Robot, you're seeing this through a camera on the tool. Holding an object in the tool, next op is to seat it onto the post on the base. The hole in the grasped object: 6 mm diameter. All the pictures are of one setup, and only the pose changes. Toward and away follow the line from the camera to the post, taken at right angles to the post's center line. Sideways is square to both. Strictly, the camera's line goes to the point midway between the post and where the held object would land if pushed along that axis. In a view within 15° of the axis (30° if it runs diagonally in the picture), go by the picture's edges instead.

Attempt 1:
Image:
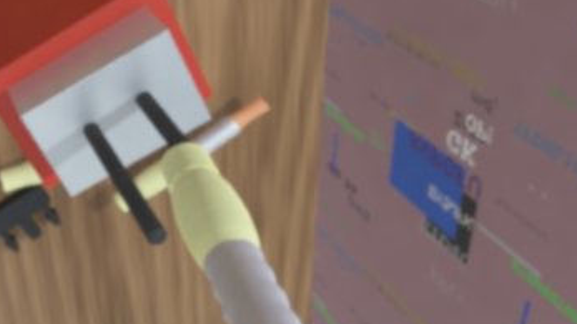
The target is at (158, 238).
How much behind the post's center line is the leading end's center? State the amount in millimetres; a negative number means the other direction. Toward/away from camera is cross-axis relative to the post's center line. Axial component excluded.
-25.3
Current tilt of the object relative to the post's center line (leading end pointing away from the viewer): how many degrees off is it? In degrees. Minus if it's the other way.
5.4
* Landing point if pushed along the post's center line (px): (168, 143)
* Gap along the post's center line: 10.3 mm

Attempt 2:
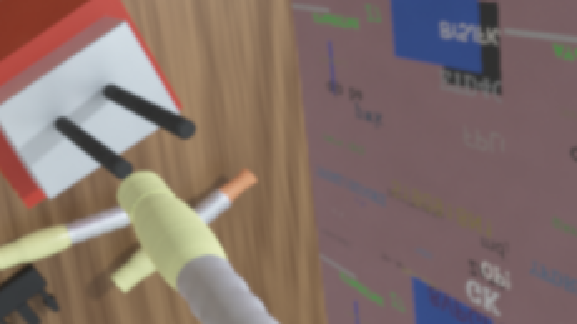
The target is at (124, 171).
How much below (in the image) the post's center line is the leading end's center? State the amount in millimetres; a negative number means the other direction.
-0.1
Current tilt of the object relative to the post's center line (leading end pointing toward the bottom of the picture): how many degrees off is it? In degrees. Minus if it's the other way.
-9.6
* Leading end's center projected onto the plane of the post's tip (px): (112, 170)
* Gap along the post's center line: 20.8 mm

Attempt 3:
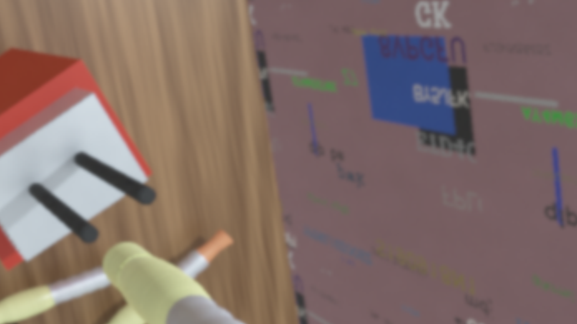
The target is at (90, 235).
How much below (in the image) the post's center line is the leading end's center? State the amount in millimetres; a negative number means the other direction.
0.0
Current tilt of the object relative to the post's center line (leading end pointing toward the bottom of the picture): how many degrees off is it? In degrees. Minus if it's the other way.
0.0
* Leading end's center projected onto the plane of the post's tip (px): (90, 235)
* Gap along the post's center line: 28.2 mm

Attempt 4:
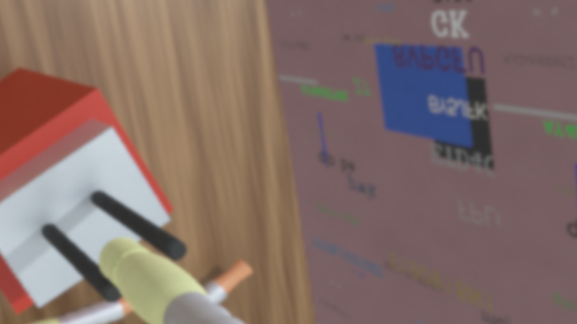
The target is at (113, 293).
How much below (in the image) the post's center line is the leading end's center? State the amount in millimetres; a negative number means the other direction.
-10.1
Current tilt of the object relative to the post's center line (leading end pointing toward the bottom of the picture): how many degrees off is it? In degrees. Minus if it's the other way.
-1.0
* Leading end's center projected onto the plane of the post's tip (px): (117, 256)
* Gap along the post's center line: 2.2 mm

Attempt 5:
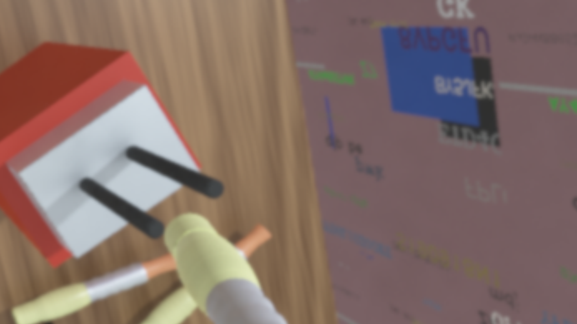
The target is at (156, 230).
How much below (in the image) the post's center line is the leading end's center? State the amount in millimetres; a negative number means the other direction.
-4.7
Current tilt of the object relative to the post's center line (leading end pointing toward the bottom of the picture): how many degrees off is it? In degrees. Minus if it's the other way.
-5.6
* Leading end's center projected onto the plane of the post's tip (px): (153, 214)
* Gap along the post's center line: 22.4 mm

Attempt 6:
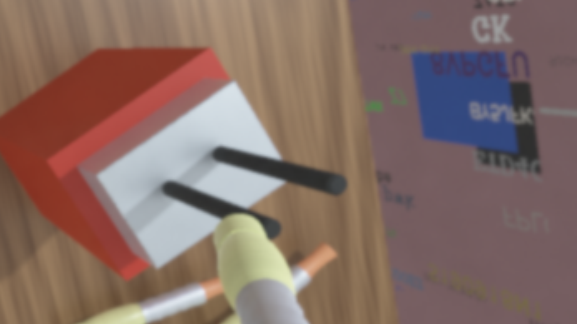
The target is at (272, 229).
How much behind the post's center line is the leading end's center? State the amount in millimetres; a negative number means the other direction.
-8.7
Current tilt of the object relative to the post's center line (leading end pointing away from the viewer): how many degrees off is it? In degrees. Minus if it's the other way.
14.0
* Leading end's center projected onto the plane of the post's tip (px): (234, 233)
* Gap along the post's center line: 2.0 mm

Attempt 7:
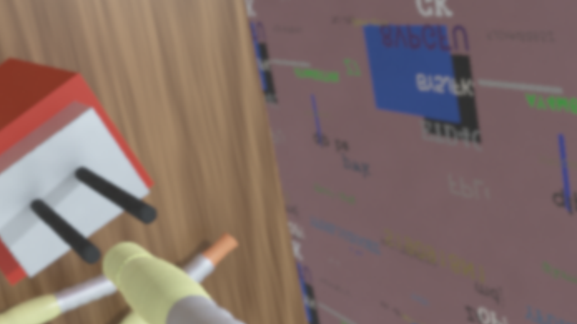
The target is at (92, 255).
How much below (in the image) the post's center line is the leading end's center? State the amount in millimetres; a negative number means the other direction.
-5.6
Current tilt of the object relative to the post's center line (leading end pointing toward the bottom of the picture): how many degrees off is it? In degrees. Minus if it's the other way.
0.0
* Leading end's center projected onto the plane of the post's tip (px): (92, 236)
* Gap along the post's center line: 26.5 mm

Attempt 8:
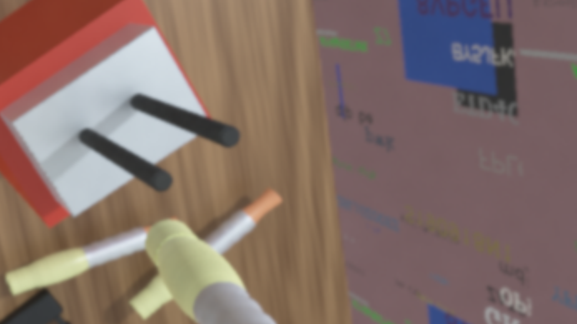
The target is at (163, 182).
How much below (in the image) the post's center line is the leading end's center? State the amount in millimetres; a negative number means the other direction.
15.0
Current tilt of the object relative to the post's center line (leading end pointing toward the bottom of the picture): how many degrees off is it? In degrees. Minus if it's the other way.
-2.2
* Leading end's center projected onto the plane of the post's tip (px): (165, 239)
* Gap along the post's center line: 1.2 mm
